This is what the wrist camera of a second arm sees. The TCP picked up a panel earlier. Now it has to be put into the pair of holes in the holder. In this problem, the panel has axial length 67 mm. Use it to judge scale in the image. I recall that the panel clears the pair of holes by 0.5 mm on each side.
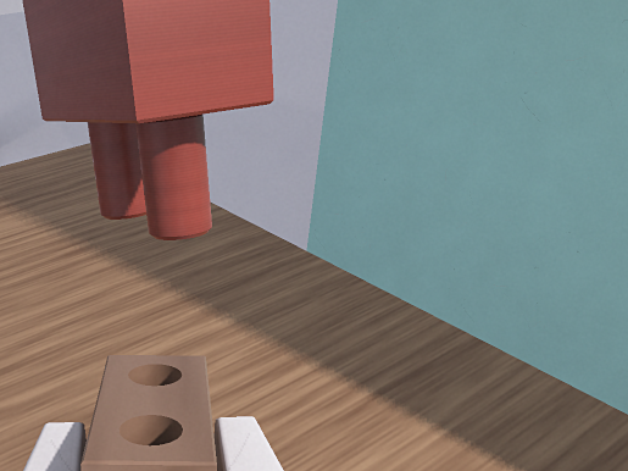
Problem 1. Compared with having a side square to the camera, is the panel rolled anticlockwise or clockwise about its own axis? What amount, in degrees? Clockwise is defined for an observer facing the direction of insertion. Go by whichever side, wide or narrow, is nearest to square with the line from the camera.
21° anticlockwise

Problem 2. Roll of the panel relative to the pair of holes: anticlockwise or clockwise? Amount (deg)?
25° anticlockwise

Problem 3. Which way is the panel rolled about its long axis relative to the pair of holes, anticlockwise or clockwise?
Anticlockwise

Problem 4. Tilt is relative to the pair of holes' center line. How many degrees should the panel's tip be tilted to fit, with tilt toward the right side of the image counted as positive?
-6°

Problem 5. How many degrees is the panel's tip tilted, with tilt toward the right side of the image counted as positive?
6°

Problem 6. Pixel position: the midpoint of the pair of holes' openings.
(153, 399)

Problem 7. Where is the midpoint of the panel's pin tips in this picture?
(151, 223)

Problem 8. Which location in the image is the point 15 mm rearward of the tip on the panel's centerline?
(139, 117)

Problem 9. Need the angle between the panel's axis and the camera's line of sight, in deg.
79

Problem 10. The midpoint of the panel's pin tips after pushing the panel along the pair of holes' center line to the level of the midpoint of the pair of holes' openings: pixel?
(153, 399)

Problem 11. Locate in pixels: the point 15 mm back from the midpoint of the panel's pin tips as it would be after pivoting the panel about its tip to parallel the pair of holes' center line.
(150, 117)
